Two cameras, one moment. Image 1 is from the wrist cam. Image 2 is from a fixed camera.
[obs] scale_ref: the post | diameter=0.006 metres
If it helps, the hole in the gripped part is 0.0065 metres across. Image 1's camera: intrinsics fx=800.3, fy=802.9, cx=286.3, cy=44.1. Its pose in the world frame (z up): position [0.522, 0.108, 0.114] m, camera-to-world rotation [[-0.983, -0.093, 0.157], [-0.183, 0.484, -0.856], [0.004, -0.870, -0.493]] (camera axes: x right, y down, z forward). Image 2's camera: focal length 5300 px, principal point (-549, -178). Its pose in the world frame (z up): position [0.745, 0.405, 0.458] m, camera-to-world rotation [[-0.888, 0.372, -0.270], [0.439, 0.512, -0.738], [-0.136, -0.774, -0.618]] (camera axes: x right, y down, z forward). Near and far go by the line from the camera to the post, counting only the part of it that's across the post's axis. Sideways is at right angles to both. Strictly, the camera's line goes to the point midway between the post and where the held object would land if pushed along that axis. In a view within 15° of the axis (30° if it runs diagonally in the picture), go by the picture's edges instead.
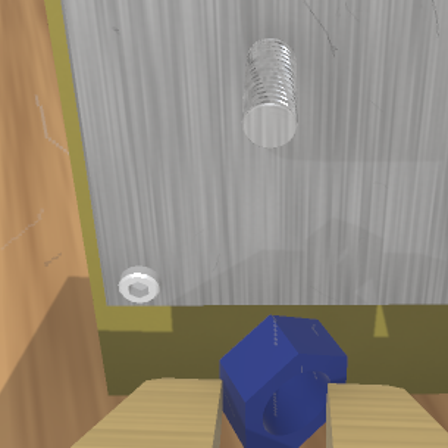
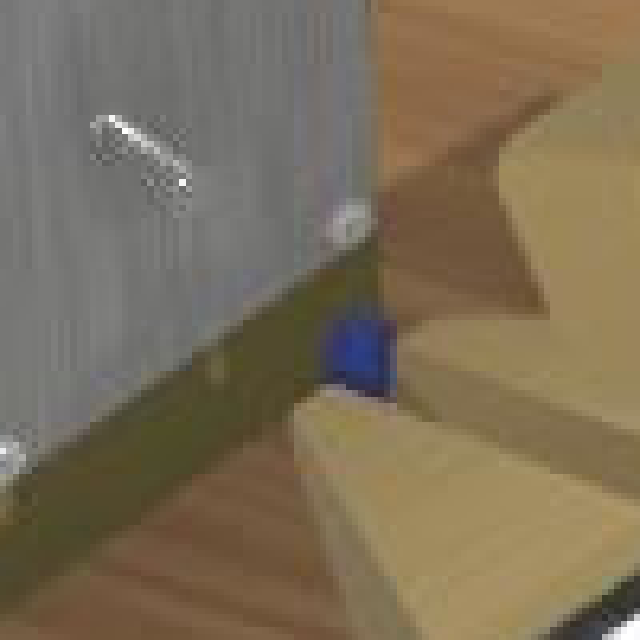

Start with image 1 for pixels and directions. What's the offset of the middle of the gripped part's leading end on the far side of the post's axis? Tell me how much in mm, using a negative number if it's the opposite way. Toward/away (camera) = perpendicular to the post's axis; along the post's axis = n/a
+10
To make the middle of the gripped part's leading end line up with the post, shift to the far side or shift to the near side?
near side
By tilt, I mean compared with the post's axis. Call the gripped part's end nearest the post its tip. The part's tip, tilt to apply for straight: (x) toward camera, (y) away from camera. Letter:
x
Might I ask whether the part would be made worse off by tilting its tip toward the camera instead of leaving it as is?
No
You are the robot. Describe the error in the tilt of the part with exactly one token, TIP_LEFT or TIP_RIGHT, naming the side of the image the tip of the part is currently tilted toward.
TIP_LEFT
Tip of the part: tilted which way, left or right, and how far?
29° to the left
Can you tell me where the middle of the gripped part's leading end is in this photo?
(268, 360)
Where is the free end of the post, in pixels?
(269, 126)
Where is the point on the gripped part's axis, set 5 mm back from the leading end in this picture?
(296, 402)
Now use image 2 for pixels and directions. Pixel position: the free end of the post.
(191, 195)
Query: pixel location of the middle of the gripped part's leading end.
(336, 360)
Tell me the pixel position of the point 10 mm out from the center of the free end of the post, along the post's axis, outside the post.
(257, 241)
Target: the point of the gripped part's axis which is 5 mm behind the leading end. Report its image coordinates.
(382, 367)
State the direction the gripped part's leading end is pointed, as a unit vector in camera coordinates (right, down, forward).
[-0.90, -0.11, 0.43]
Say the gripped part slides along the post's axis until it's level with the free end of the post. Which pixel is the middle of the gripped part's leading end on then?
(196, 262)
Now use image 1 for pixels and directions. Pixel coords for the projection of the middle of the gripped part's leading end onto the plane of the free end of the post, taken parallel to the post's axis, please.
(270, 200)
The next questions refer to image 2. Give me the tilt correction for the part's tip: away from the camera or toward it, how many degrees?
Away from the camera, 14°
